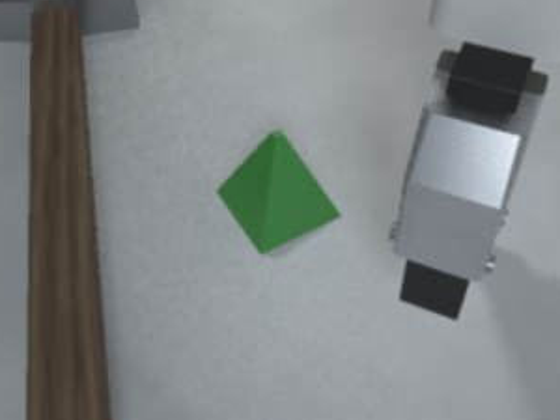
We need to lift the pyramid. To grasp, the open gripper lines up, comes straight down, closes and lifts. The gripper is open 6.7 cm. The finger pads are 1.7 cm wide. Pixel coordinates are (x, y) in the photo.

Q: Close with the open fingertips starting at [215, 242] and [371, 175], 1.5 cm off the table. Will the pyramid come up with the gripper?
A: Yes.
